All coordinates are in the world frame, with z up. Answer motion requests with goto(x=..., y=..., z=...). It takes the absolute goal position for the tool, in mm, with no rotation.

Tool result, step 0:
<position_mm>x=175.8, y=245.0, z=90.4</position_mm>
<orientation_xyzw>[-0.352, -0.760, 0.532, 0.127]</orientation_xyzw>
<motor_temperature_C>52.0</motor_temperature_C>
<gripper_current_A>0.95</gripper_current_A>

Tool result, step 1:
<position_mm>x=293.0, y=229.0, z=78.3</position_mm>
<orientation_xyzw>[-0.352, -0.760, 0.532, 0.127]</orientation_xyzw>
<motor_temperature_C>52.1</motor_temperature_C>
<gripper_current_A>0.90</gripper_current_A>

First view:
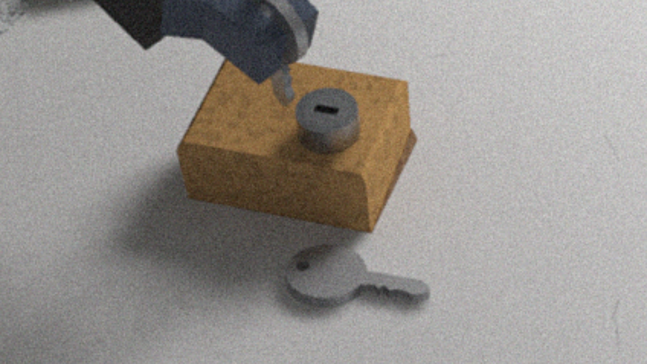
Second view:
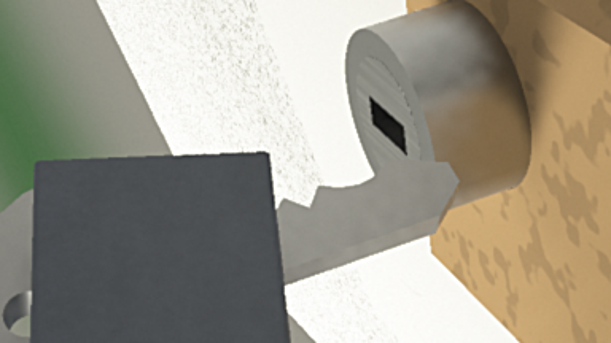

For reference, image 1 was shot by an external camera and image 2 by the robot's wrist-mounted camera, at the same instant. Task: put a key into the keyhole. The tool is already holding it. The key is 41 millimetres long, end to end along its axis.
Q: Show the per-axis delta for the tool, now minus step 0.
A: x=117.2, y=-16.0, z=-12.1
